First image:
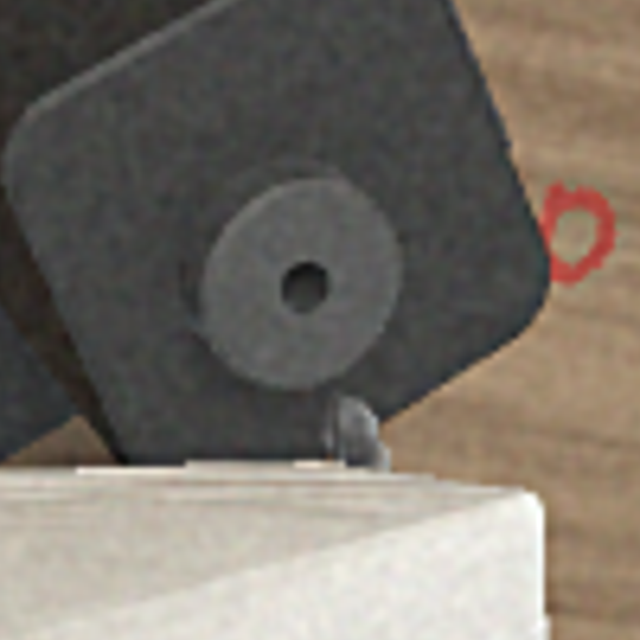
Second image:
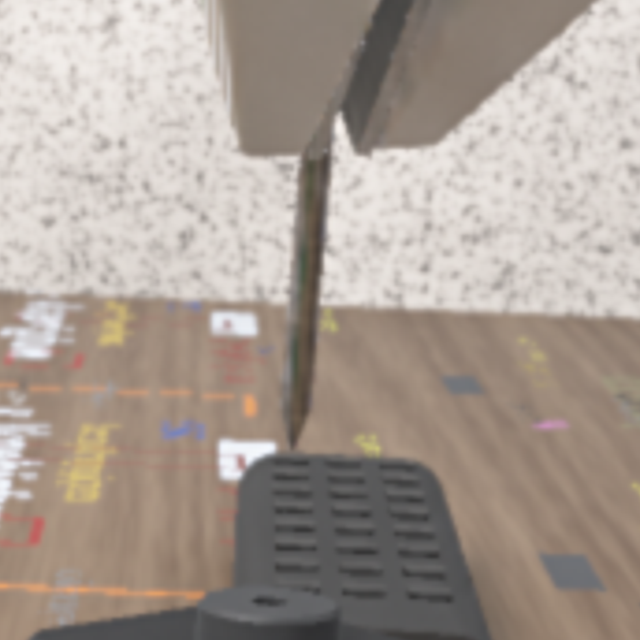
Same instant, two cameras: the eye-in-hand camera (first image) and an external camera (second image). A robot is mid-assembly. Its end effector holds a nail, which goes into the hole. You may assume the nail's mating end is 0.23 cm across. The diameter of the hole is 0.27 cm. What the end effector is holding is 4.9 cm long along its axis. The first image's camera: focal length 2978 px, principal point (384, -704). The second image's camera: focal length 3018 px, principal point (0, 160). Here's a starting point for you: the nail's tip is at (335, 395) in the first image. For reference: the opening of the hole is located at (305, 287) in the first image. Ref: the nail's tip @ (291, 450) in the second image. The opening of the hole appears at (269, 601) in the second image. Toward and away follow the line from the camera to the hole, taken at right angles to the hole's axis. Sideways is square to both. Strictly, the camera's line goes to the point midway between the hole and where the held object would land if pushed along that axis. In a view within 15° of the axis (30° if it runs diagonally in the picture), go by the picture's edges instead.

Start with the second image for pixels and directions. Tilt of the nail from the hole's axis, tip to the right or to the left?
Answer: left

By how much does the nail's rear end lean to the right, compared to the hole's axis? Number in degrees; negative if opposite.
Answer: 2

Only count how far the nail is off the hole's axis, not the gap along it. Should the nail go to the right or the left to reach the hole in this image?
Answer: The left

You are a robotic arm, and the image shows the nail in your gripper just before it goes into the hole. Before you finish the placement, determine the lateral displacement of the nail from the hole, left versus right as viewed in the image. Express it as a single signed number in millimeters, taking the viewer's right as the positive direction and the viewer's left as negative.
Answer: +1 mm

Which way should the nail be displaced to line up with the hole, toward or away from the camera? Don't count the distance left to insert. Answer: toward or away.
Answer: away

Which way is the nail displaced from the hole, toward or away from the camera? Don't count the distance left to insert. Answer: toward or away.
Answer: toward

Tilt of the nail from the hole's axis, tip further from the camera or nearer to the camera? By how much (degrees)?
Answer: further, 14 degrees

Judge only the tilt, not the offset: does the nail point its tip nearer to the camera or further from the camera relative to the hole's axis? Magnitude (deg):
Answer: further, 14 degrees
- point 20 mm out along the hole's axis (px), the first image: (477, 456)
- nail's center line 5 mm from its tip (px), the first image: (352, 438)
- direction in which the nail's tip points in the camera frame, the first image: [-0.16, -0.01, 0.99]
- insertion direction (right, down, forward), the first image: [-0.39, -0.06, 0.92]
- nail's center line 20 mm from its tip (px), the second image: (313, 189)
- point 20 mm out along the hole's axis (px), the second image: (280, 331)
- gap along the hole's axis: 12 mm
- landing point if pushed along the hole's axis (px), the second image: (285, 611)
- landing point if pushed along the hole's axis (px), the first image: (243, 298)
